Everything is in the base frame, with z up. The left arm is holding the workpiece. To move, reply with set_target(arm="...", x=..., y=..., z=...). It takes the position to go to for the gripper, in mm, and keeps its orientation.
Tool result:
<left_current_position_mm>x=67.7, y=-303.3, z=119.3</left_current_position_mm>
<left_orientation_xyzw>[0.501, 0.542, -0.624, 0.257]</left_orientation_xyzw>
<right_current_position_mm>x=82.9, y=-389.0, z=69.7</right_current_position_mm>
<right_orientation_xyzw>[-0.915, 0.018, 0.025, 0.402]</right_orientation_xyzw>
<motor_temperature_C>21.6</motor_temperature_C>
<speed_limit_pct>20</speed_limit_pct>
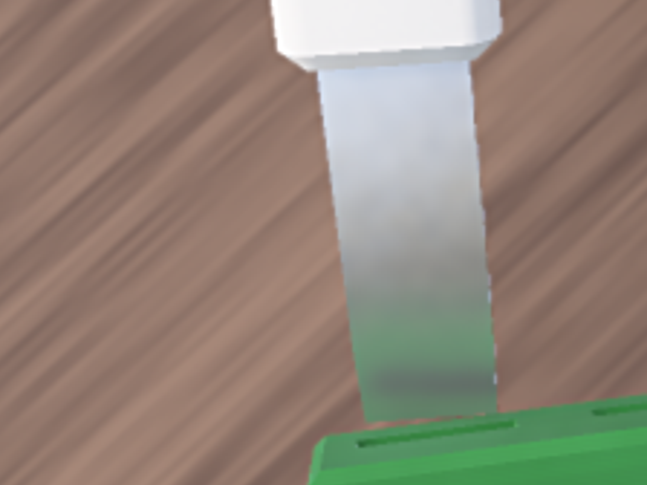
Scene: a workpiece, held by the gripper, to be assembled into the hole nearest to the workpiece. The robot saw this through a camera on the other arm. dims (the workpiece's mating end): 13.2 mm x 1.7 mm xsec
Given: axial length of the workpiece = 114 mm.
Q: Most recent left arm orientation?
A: [0.501, 0.542, -0.624, 0.257]

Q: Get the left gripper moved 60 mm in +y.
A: set_target(arm="left", x=67.7, y=-243.3, z=119.3)
